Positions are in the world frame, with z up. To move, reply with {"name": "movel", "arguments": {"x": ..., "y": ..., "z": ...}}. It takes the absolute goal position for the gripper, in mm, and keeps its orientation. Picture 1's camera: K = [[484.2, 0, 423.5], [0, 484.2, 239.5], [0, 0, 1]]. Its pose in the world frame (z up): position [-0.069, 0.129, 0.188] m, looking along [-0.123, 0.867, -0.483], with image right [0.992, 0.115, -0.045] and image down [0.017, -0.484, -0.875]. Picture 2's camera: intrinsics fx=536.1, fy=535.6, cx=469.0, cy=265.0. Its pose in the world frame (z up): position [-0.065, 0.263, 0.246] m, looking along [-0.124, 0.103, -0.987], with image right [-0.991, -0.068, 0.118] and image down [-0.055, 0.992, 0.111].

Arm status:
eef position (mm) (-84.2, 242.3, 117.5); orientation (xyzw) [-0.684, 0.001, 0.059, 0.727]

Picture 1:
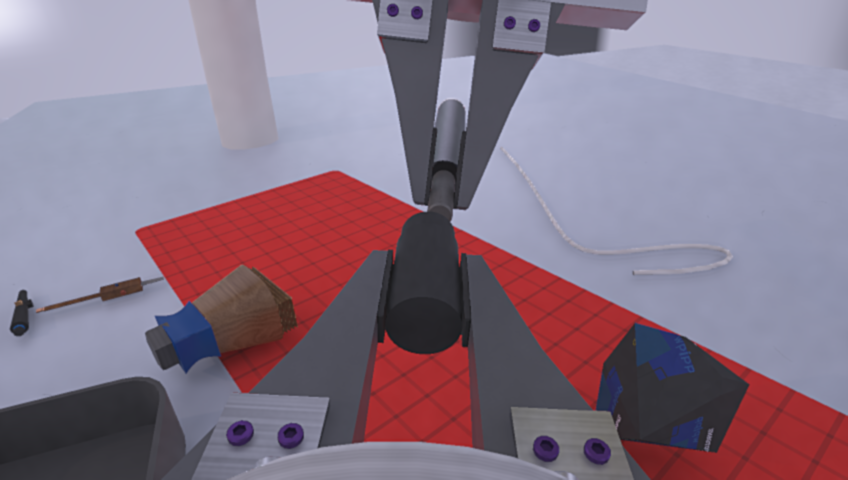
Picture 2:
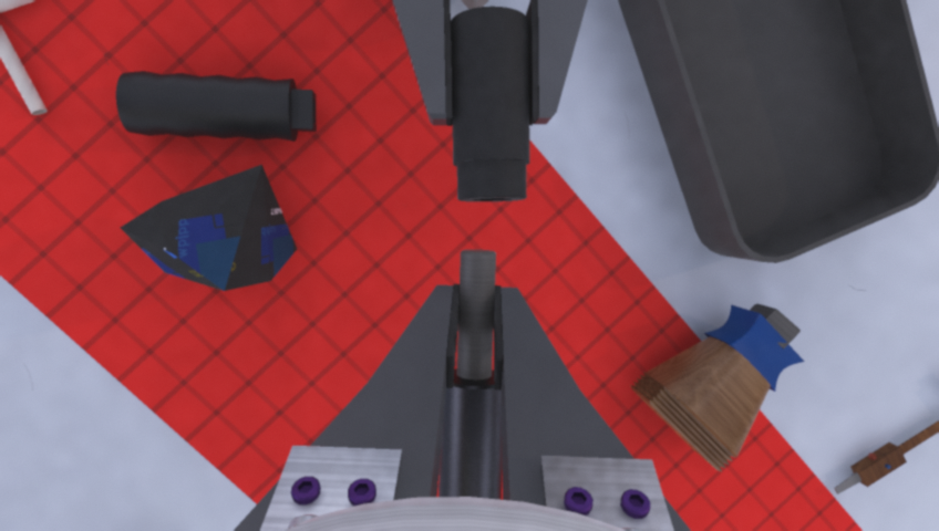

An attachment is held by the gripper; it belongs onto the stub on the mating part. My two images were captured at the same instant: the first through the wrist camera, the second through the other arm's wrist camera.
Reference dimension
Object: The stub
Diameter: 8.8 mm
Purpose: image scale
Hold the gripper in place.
{"name": "movel", "arguments": {"x": -84.2, "y": 242.3, "z": 117.5}}
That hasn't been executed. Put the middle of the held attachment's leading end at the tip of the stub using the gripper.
{"name": "movel", "arguments": {"x": -81.7, "y": 254.8, "z": 117.7}}
